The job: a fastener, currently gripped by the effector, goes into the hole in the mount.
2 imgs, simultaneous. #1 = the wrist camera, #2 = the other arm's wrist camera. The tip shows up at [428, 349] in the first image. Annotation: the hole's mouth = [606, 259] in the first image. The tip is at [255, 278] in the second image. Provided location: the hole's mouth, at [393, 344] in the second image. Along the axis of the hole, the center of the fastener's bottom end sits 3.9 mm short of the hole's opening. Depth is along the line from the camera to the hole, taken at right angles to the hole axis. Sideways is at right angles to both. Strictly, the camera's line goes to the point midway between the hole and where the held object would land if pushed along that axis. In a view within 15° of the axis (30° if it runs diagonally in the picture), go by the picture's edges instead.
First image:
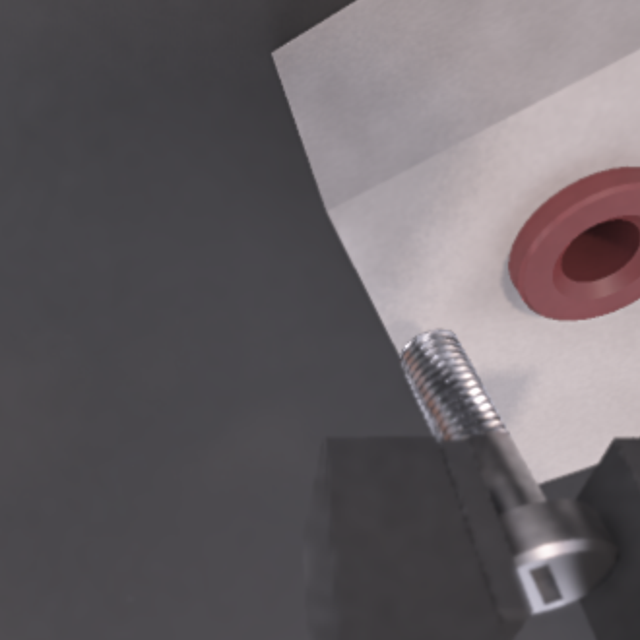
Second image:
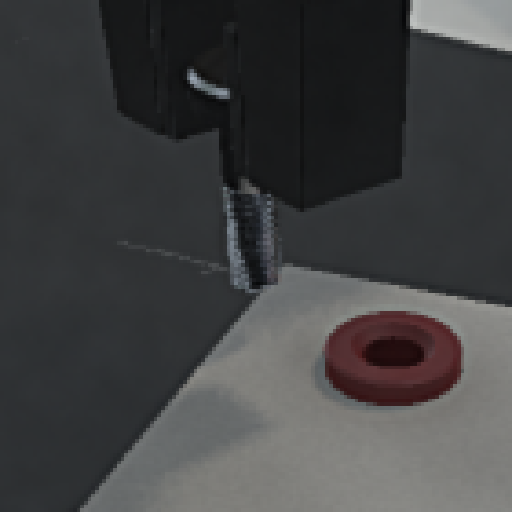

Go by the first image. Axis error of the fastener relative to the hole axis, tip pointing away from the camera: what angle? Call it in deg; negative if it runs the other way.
-5

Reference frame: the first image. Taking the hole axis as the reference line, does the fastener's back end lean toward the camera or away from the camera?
Away

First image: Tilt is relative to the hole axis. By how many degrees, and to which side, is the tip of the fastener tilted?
2° to the left

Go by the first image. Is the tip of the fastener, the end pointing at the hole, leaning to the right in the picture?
No
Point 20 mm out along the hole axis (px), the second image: [392, 185]
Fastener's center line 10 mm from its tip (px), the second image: [250, 204]
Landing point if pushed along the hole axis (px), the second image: [257, 307]
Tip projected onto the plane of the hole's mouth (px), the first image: [417, 324]

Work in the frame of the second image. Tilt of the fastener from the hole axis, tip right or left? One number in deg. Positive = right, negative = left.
-1
